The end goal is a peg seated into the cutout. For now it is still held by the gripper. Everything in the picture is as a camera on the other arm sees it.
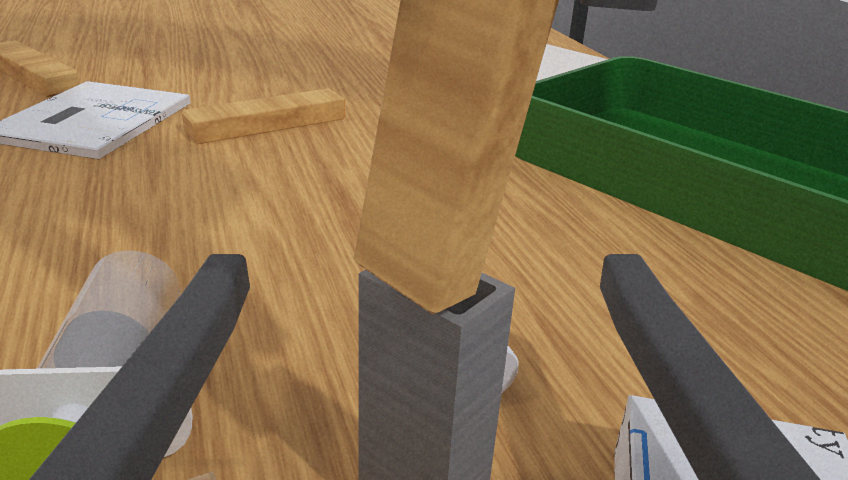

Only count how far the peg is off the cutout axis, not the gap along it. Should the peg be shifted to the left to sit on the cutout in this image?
No
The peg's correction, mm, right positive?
4 mm
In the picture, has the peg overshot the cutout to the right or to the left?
It has overshot to the left.
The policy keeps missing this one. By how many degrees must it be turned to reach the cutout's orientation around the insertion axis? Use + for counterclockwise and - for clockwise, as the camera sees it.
2°
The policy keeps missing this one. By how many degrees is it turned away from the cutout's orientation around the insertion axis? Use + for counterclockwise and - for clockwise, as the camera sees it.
-2°
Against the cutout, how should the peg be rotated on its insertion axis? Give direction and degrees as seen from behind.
Anticlockwise 2°
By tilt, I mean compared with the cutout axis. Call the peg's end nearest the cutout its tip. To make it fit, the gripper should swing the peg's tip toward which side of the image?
Right
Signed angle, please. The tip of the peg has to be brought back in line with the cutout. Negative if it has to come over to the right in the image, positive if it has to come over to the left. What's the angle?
-9°
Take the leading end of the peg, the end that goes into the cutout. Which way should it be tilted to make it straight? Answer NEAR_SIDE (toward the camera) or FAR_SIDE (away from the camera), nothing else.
FAR_SIDE
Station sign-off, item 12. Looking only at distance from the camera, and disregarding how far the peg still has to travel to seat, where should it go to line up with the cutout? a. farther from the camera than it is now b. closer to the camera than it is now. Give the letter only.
a
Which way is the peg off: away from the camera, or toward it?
toward
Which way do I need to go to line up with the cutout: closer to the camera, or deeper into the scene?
Deeper into the scene.
